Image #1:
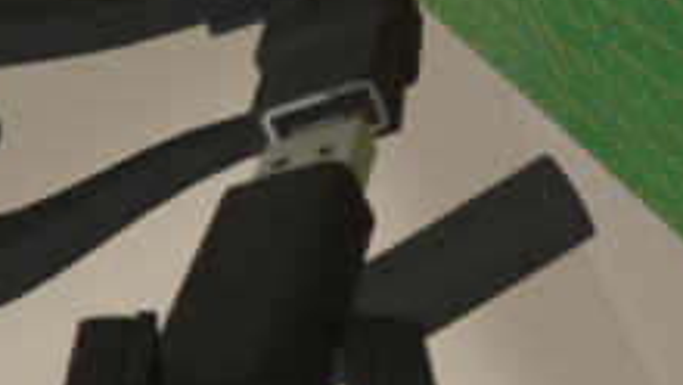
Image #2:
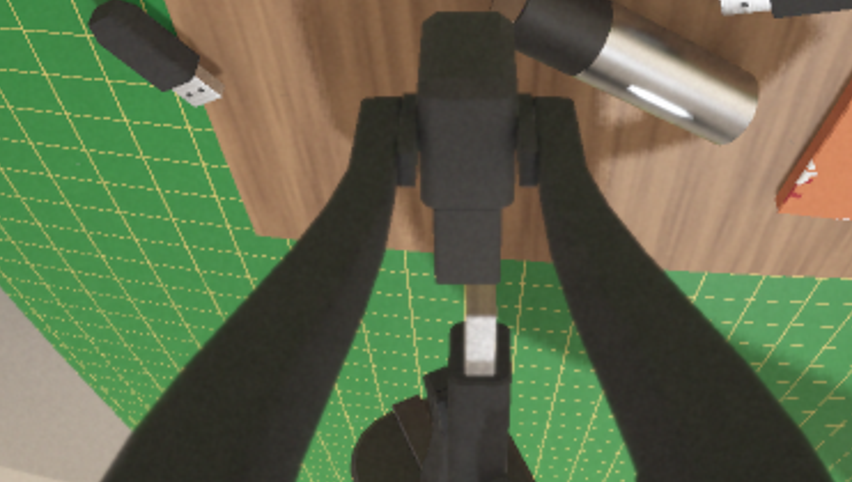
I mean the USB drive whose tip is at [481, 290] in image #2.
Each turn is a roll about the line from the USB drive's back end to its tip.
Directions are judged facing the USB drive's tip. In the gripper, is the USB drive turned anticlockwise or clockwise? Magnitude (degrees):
Clockwise, 26 degrees

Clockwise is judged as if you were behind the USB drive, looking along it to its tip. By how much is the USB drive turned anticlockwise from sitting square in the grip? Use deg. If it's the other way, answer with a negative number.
26
